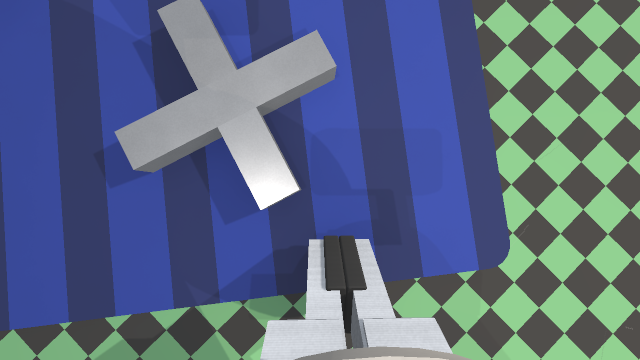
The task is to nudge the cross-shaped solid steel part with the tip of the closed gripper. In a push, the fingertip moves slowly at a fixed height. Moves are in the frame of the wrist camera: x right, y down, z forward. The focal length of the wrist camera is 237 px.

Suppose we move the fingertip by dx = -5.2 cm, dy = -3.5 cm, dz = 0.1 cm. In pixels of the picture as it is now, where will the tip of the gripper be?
[231, 184]

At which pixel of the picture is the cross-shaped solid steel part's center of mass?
[232, 103]

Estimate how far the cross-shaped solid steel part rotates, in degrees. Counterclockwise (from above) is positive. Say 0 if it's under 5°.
-24

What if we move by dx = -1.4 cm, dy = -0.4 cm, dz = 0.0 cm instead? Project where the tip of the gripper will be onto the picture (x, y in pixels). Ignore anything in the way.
[309, 246]

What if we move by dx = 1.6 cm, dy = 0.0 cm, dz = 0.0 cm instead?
[371, 255]

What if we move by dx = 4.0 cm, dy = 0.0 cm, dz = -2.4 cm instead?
[447, 275]
